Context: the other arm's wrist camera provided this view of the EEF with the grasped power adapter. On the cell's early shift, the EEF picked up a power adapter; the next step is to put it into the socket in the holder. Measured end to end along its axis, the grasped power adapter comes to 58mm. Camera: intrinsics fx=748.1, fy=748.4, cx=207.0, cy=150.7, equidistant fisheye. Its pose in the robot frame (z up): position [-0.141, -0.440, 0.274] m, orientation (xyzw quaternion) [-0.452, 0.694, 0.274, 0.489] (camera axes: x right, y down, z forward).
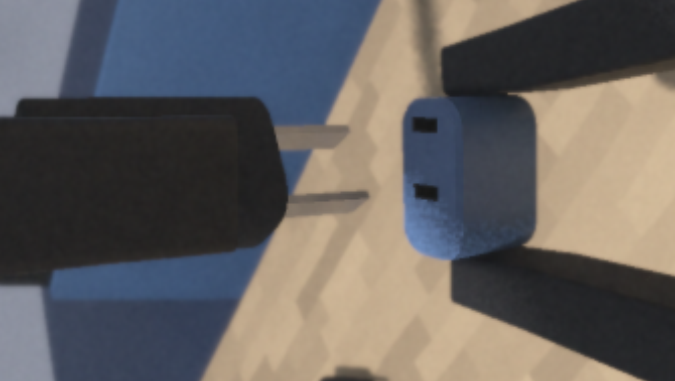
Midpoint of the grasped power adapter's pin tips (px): (351,168)
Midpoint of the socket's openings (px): (425,158)
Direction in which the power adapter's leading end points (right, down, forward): [0.93, -0.03, 0.36]
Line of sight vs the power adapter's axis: 58 degrees
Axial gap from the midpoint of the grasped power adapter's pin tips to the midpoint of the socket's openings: 17 mm
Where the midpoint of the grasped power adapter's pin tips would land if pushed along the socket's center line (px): (425,161)

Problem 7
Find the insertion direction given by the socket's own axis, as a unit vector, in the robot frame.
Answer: [0.11, -0.06, -0.99]

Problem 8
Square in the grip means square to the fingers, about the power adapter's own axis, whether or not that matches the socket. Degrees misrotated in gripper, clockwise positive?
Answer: -30°

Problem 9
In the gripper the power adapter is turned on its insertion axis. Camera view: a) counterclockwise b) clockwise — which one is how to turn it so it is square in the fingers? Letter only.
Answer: b

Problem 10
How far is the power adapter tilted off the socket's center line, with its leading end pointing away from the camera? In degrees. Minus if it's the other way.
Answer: 0

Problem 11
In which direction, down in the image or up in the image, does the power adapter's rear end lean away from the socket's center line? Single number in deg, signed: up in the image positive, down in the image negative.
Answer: 2

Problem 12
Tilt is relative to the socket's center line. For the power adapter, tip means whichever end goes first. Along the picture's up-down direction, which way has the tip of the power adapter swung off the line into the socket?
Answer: Downward

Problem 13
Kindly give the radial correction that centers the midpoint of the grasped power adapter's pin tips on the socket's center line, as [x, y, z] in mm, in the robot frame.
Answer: [0.5, -0.1, 0.1]

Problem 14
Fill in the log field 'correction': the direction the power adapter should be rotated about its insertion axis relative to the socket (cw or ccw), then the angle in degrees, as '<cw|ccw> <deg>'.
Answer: cw 30

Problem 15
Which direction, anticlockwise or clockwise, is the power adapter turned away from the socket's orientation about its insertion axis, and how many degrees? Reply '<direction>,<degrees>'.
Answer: anticlockwise,30
